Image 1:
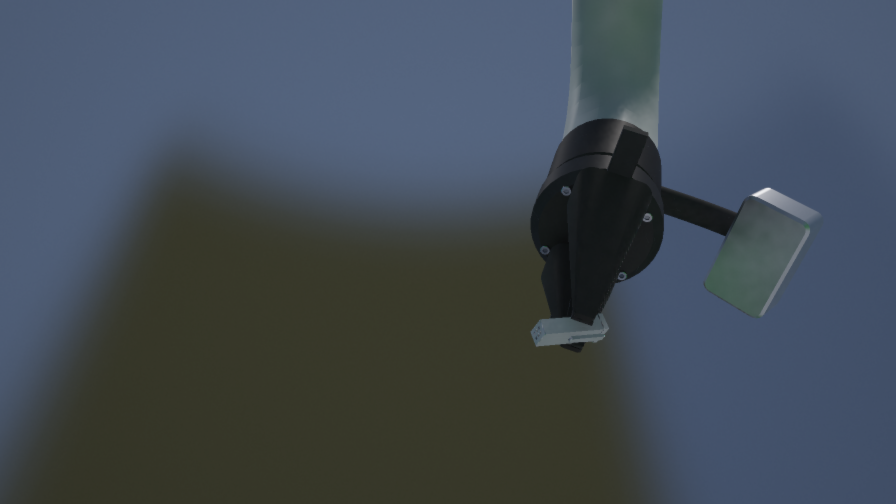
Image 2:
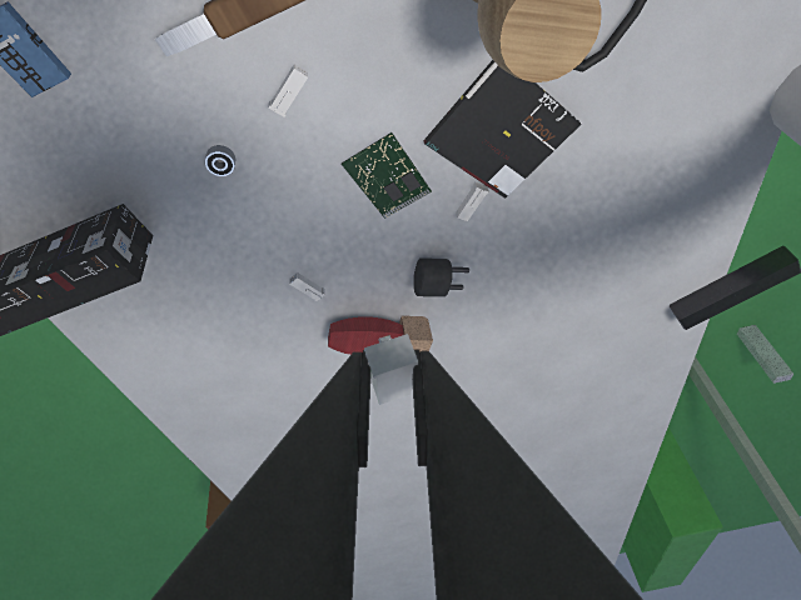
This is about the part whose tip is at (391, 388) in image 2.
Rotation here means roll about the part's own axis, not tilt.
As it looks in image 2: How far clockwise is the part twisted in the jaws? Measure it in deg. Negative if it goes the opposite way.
-18
